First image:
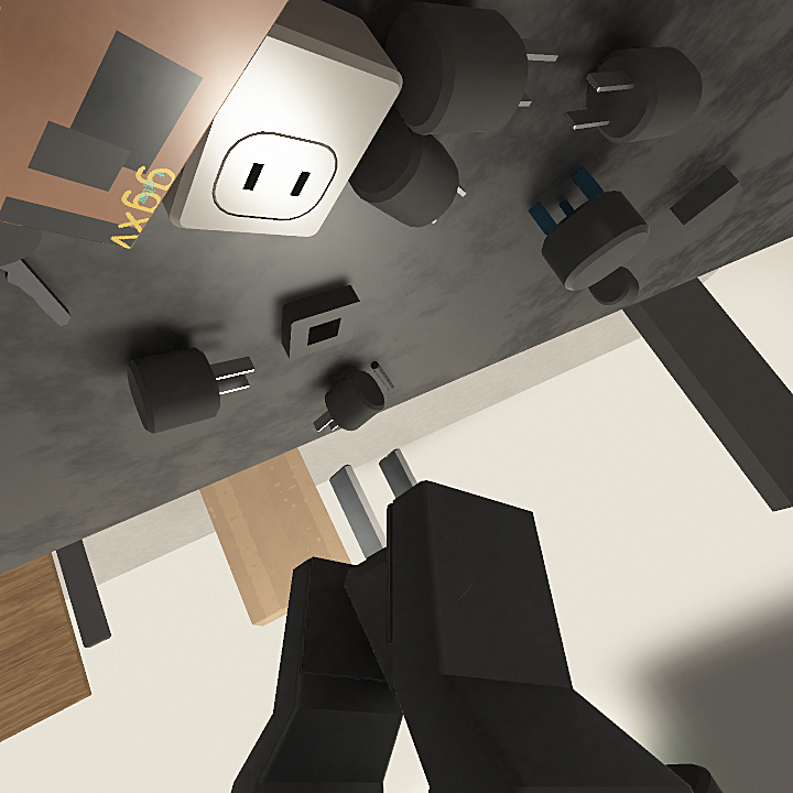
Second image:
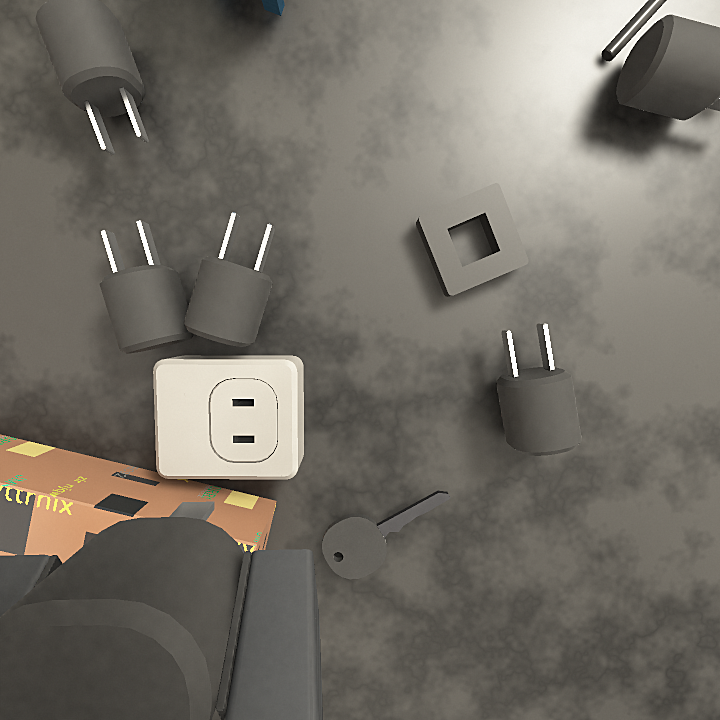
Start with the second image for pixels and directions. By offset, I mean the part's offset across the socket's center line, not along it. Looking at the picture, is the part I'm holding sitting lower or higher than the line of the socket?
lower
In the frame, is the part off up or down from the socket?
down
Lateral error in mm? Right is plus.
8.2 mm
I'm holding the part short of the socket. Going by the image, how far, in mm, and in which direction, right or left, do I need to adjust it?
8.2 mm, left
